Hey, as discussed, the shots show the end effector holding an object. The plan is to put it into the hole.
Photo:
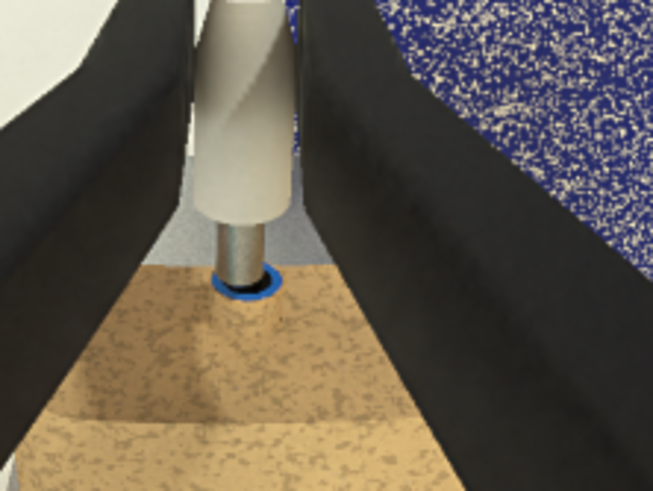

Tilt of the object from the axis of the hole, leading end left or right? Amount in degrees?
0°

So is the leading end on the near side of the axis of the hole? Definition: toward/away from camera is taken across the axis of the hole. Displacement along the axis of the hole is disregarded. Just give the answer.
yes
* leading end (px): [239, 276]
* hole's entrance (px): [247, 279]
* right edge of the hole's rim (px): [272, 280]
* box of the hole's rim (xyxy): [222, 265, 272, 294]
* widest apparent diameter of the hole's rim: 50 px
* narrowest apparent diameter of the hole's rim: 29 px
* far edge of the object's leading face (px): [239, 267]
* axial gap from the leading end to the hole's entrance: 3.7 mm
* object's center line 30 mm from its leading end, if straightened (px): [246, 42]
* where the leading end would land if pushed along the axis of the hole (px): [238, 301]
